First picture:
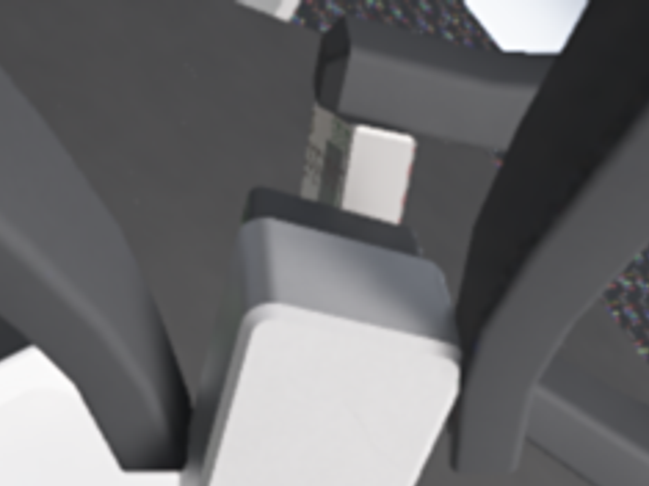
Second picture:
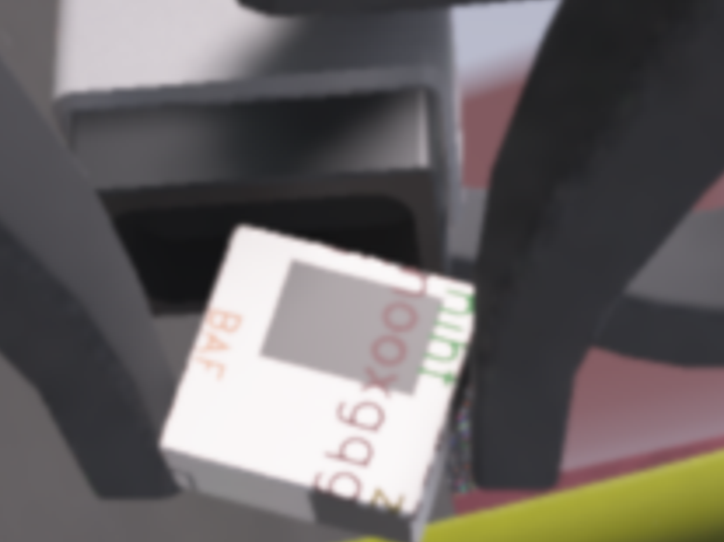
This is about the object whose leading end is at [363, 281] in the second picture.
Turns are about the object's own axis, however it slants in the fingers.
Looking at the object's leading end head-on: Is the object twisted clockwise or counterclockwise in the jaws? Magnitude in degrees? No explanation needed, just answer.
clockwise, 1°
